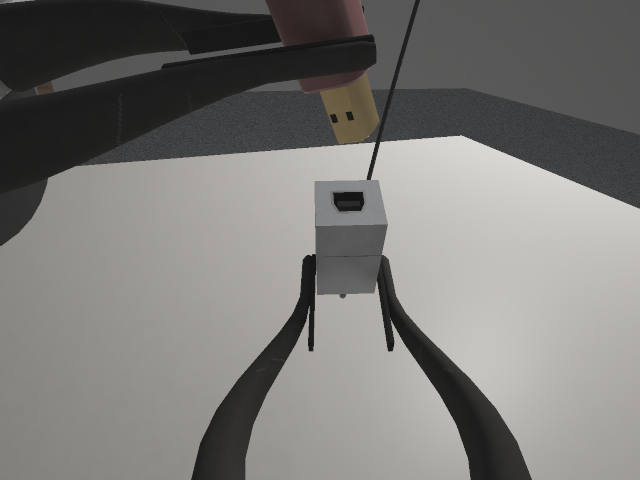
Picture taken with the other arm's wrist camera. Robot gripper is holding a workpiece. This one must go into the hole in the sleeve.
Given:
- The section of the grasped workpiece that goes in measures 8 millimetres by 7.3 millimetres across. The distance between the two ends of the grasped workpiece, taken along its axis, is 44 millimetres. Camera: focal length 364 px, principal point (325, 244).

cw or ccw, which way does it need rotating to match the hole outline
ccw
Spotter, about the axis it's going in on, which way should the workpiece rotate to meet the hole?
Counterclockwise
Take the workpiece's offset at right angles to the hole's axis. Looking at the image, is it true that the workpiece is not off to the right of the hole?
No
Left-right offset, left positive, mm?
-0.6 mm
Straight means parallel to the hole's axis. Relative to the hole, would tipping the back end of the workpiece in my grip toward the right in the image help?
Yes
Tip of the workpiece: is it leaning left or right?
Right.
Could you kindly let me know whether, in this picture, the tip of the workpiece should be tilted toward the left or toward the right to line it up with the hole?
The tip should be tilted toward the left.
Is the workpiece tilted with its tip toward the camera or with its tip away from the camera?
It's tilted 6° with its tip toward the camera.
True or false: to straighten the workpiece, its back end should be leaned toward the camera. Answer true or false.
true
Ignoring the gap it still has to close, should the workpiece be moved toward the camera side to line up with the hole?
No
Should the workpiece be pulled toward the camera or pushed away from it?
pushed
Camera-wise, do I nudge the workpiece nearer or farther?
farther
